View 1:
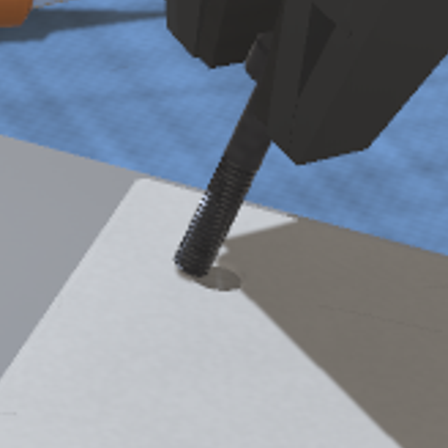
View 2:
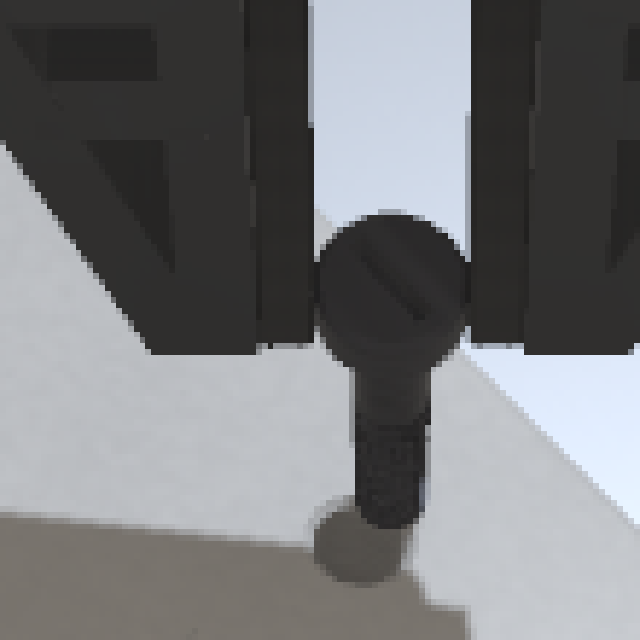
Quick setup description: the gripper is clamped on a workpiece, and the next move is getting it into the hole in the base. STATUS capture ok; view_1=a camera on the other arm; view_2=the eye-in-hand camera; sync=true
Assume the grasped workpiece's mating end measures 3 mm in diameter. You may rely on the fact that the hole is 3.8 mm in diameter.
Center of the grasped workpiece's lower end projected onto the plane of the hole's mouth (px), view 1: (189, 271)
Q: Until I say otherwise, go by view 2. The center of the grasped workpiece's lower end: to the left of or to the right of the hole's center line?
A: Right
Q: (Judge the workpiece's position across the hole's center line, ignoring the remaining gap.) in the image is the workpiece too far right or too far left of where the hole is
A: too far right
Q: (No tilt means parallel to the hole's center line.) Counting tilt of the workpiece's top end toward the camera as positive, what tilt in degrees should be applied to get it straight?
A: -13°
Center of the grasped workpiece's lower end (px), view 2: (391, 499)
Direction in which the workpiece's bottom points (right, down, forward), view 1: [-0.35, 0.75, 0.56]
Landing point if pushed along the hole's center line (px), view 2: (389, 505)
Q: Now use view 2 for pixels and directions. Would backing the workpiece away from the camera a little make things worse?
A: Yes
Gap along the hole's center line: 0.5 mm
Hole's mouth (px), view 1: (217, 274)
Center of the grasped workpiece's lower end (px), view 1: (190, 266)
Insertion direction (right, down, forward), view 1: [-0.11, 0.80, 0.58]
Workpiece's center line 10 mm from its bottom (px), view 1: (242, 157)
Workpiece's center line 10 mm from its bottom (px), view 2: (391, 390)
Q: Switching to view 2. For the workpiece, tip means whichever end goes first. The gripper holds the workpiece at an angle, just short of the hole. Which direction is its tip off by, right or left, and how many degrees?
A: Right, 5 degrees
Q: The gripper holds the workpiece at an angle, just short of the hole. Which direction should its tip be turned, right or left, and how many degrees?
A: Left, 5 degrees
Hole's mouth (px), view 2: (360, 540)
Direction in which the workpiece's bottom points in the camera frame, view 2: [0.00, 0.38, 0.93]
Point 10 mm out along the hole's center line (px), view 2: (392, 390)
